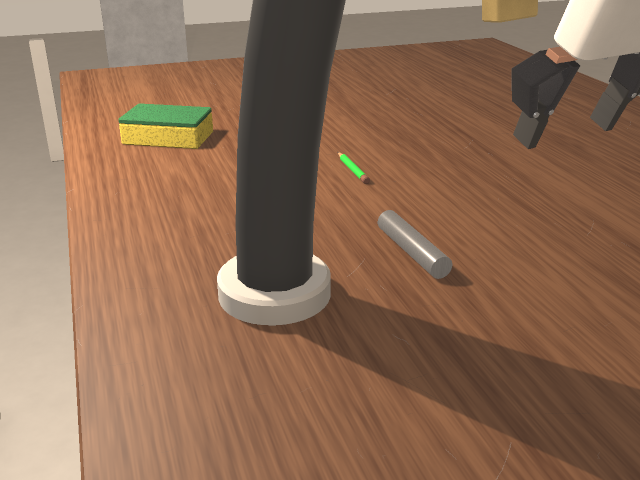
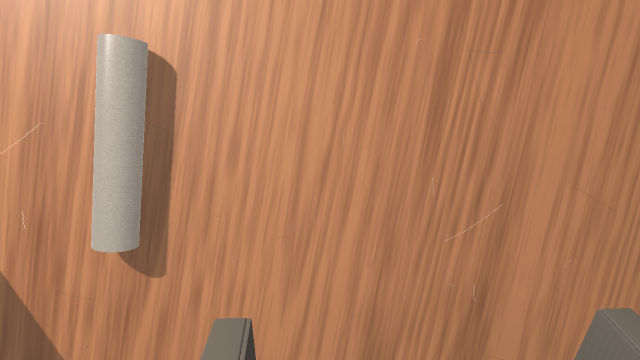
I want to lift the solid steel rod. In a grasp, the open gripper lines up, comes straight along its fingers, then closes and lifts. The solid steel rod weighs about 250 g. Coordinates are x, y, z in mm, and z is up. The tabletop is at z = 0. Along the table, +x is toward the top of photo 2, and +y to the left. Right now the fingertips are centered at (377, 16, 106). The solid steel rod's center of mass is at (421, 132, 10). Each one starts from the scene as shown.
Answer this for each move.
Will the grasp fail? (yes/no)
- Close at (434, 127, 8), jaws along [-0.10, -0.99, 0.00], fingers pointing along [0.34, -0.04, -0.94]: no
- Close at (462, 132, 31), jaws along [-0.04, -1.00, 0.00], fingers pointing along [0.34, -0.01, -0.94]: yes
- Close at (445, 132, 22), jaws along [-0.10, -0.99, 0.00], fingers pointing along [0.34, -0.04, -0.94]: yes
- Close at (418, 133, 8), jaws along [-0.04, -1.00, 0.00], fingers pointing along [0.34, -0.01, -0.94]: no
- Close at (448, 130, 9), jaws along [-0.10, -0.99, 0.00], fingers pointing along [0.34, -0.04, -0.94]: no
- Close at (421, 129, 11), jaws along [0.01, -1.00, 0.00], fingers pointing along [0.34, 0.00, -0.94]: no
